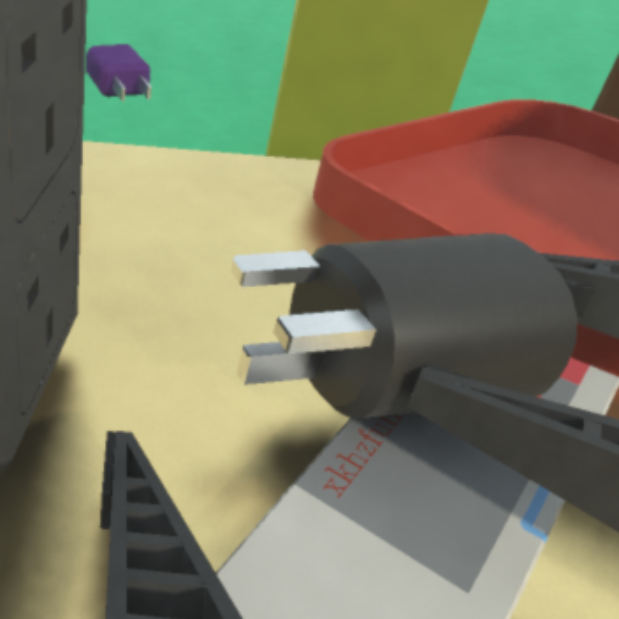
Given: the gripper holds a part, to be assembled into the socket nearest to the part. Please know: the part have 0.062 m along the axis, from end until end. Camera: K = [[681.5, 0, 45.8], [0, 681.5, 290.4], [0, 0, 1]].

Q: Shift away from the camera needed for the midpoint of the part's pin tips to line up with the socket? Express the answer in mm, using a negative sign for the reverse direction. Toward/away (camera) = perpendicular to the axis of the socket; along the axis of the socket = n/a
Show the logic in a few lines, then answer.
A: Tip at [248, 338], socket at [49, 300]
Gap along the axis ≈ 42.4 mm
Pushed straight in, it lands at [54, 302]
Its miss has a component of 4.7 px away from the camera
Scale that way ≈ 1.06 px/mm
Offset = 4.7 / 1.06 = 4.4 mm
Final answer: -4.4

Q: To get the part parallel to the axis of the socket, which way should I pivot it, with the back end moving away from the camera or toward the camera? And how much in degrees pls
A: Toward, 22°

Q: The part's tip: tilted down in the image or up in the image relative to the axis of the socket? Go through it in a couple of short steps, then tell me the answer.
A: Tip at [248, 338]
50 mm back along its center line: [464, 319]
If it were straight, that would be at [516, 387]
The difference has a component of 61.8 px up in the image
At about 4.87 px/mm, that's 61.8 / 4.87 = 12.7 mm
Its back end leans asin(12.7 / 50) = 15° that way, so its tip points down in the image
Final answer: Down

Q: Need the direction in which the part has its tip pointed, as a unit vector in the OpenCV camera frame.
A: [-0.99, 0.07, -0.14]
